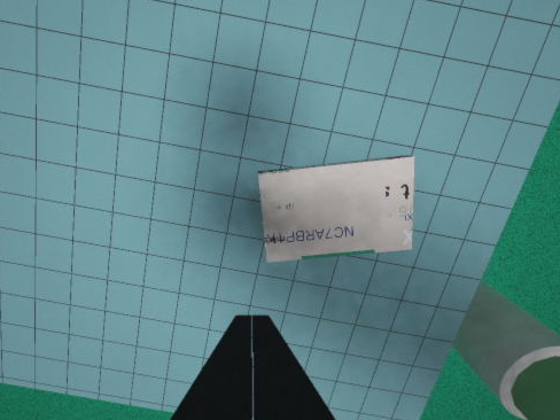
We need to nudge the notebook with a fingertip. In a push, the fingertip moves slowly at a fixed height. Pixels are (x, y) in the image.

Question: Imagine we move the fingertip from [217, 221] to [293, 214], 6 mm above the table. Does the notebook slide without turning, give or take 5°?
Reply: Yes.
